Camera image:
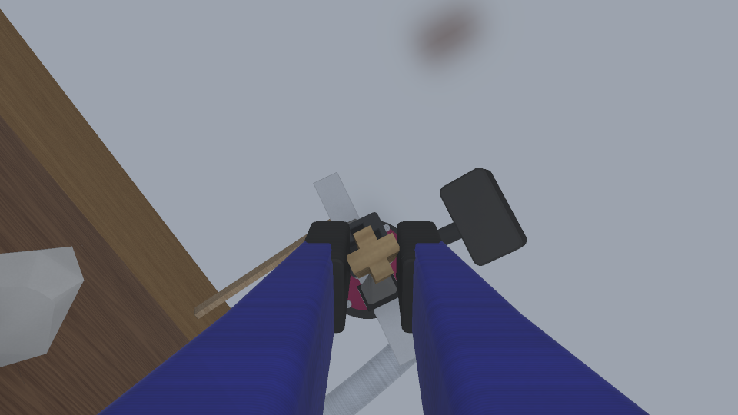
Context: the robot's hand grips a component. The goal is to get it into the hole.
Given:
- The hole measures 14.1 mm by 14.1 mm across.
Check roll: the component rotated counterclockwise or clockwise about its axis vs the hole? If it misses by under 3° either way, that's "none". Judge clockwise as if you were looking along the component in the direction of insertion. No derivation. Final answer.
none
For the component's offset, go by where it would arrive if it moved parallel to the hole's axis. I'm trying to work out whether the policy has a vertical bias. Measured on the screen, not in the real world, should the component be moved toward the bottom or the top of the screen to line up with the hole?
Top
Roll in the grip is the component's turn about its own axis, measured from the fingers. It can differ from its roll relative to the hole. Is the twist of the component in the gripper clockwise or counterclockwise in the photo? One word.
counterclockwise
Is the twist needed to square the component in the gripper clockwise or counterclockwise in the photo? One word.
clockwise
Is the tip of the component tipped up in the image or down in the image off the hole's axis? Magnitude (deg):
0°
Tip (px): [373, 263]
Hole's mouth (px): [364, 243]
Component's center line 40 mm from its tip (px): [373, 254]
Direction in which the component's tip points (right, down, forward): [0.00, 0.18, 0.98]
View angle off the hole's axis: 6°
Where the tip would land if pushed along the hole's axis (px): [373, 263]
